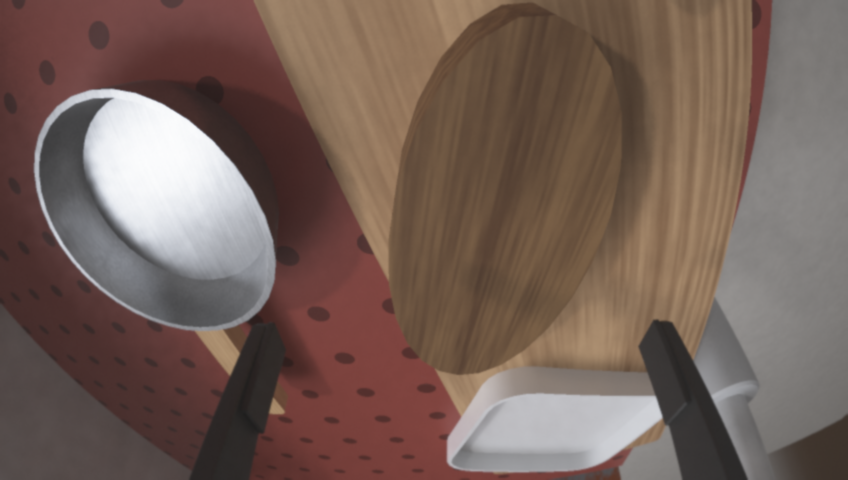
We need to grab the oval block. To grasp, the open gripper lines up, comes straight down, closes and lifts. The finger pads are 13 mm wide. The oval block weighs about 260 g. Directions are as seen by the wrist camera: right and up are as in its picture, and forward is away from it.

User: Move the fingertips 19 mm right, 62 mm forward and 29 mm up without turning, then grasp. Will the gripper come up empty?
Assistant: No.

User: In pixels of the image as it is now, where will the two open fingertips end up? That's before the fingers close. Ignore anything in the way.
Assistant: [371, 236] and [613, 236]

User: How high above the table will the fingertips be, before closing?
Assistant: 26 mm

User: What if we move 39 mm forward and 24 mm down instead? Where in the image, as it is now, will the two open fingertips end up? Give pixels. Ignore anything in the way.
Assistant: [318, 372] and [591, 370]

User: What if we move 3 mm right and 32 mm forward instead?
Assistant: [317, 316] and [609, 314]

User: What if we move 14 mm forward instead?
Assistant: [295, 325] and [623, 323]

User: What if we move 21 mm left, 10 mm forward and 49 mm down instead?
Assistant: [248, 458] and [558, 468]
